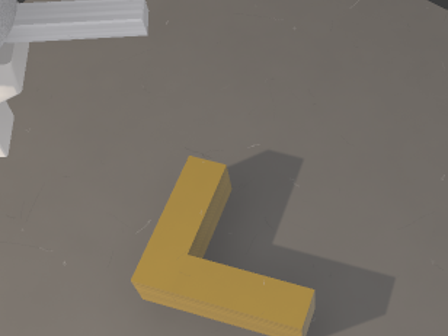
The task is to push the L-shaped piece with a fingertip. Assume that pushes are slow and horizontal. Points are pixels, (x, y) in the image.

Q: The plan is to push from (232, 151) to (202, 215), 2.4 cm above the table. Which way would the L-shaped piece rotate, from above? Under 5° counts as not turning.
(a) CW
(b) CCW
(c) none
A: b
